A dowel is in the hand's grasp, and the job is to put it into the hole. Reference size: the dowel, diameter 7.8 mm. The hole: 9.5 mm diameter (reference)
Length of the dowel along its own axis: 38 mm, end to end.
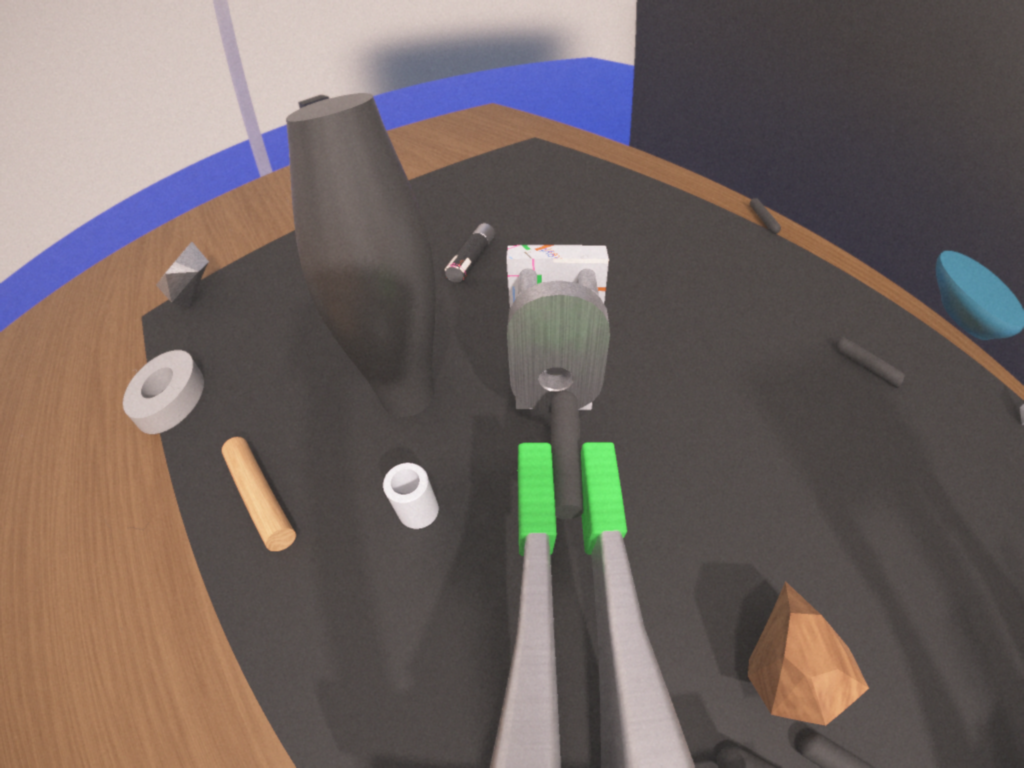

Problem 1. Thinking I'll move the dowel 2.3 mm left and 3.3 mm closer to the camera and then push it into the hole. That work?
Yes. It's already straight, so go ahead.

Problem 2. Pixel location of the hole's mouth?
[556, 379]

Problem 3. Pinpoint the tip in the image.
[564, 394]

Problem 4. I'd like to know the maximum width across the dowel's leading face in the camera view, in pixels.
12 px

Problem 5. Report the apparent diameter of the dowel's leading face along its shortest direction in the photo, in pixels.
8 px

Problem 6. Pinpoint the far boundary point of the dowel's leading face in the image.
[564, 398]

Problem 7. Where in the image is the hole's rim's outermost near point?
[555, 368]

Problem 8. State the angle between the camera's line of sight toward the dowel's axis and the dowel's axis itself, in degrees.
49°

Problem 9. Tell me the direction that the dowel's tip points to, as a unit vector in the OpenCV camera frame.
[0.05, -0.73, 0.68]

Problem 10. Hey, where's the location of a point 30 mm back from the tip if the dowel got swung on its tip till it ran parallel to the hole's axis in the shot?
[566, 484]

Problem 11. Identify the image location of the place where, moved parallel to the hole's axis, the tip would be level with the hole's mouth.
[564, 386]
